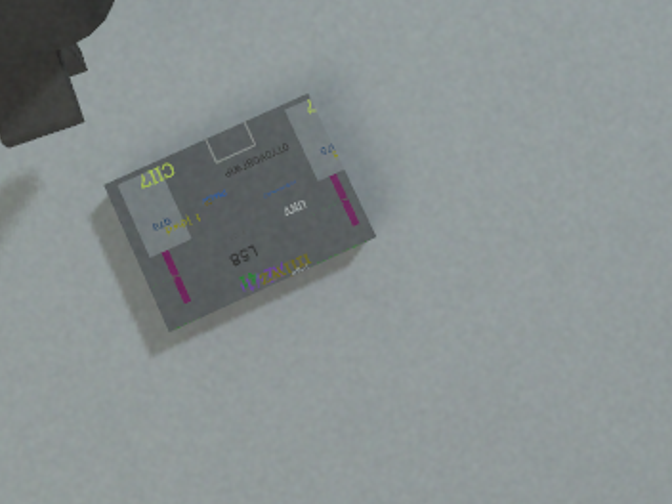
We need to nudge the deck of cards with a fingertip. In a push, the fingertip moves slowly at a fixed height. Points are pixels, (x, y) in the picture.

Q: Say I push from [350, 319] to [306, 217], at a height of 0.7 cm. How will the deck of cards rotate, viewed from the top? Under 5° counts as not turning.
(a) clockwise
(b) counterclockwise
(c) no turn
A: b
